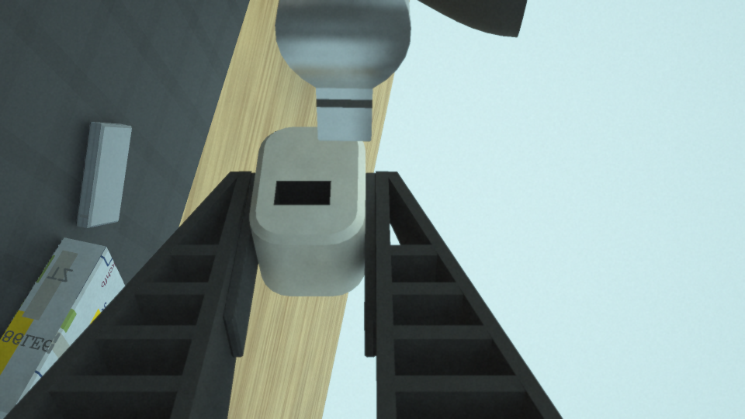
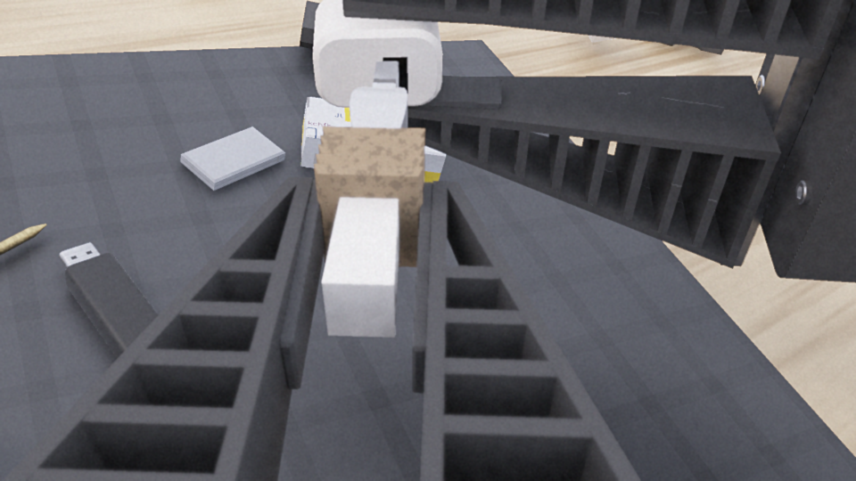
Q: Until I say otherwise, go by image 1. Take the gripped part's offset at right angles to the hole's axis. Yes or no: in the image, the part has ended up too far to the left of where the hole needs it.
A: No

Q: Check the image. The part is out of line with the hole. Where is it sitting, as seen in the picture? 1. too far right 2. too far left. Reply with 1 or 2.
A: 1

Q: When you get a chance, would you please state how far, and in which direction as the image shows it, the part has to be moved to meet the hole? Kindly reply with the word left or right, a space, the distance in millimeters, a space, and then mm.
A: left 7.3 mm

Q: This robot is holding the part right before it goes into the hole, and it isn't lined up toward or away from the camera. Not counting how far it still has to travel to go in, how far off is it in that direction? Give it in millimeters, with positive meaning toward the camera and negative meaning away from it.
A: -1.0 mm

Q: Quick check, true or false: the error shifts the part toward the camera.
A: False

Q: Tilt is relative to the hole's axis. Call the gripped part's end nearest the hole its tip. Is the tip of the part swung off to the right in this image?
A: No.

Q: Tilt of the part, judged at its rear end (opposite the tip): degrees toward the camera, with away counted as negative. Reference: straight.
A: -5°
